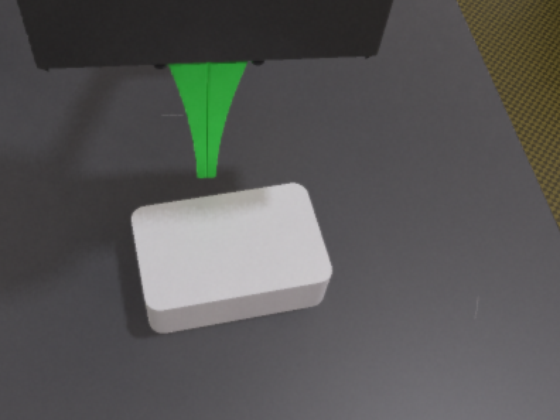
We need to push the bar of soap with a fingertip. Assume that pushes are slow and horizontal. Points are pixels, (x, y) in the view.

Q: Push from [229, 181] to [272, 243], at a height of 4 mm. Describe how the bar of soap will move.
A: It slides, and turns clockwise by about 25° (seen from above).

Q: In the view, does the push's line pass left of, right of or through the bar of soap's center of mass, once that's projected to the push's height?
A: Right of it

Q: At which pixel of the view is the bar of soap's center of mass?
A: [229, 256]

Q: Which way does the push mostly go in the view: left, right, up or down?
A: down
